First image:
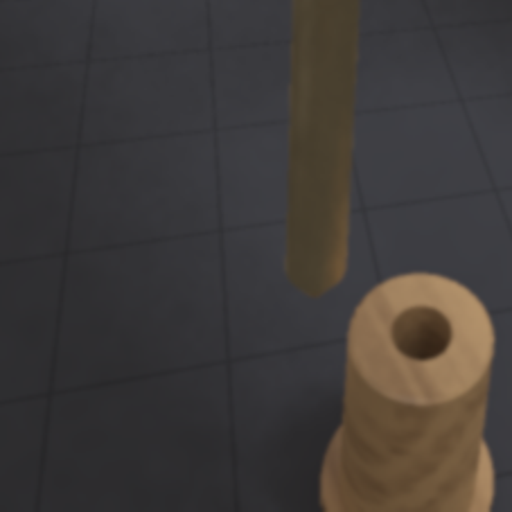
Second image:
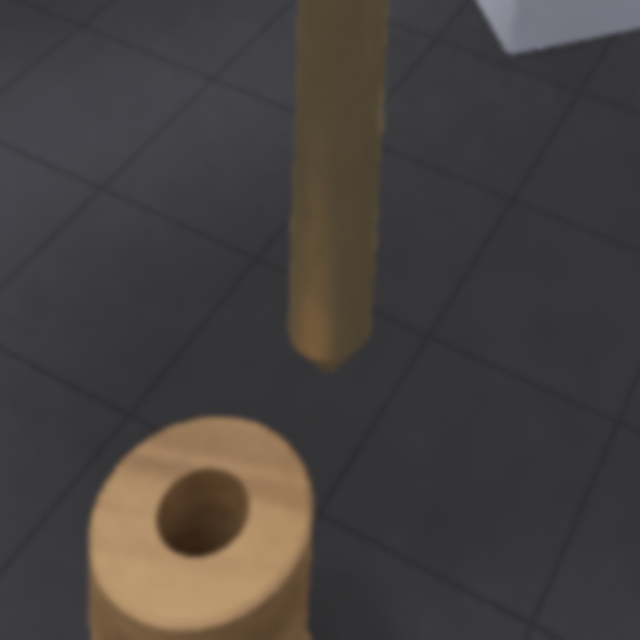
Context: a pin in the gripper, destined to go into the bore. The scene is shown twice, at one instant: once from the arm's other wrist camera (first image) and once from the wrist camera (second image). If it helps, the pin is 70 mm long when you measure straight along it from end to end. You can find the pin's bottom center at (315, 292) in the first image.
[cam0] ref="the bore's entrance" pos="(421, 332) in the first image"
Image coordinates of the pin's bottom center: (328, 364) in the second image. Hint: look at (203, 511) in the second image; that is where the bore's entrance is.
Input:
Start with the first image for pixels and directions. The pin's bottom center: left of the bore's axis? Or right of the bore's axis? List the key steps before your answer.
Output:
Bottom at (315, 292), bore at (421, 332)
Gap along the axis ≈ 4.4 mm
Pushed straight in, it lands at (313, 323)
Its miss has a component of 108.8 px left
Scale that way ≈ 9.14 px/mm
Offset = 108.8 / 9.14 = 11.9 mm
Answer: left

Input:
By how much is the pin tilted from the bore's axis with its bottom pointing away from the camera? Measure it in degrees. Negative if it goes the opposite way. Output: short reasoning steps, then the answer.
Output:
If it were straight, the pin would be seen about 42° from end-on
It's seen about 41° from end-on
Its rear end leans 42 - 41 = 1° toward the camera, so its bottom points away from the camera
Answer: 1
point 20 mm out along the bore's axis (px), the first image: (435, 186)
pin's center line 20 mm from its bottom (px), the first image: (320, 145)
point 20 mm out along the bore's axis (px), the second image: (207, 299)
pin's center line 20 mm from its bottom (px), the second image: (337, 154)
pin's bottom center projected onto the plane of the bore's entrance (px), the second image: (326, 406)

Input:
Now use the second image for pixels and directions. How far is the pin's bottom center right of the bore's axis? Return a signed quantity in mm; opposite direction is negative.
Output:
9.0
